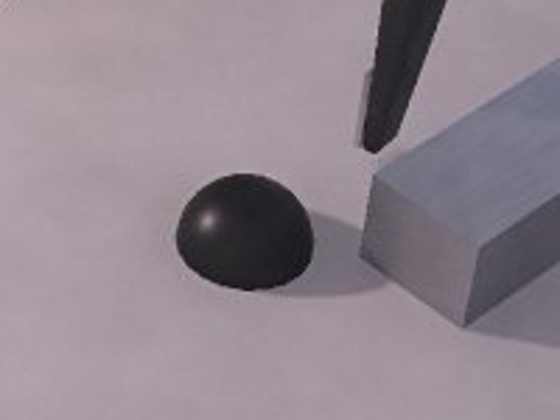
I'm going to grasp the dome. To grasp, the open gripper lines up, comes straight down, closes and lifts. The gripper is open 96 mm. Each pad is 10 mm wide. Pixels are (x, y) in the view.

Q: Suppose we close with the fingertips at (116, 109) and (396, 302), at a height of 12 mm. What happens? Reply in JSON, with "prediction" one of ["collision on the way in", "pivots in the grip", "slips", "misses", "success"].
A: {"prediction": "slips"}
